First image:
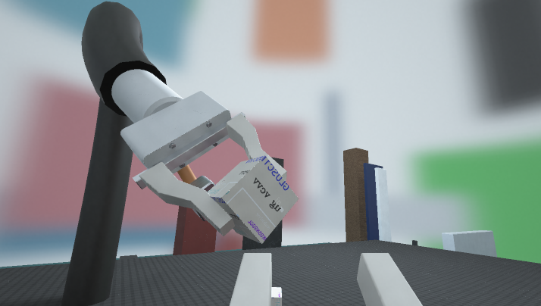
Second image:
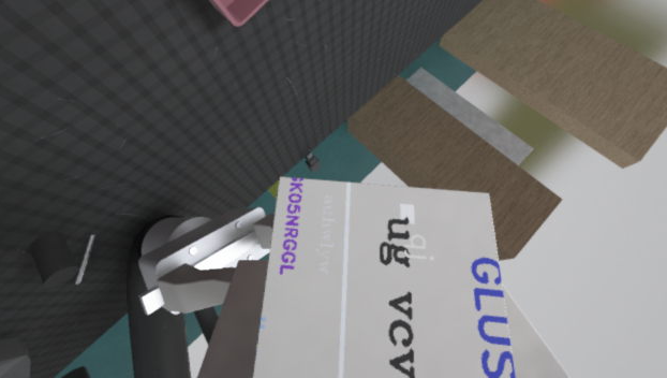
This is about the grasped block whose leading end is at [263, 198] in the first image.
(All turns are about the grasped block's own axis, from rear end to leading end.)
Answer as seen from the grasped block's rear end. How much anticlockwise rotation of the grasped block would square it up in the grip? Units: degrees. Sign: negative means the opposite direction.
5
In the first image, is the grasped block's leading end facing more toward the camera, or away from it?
Toward
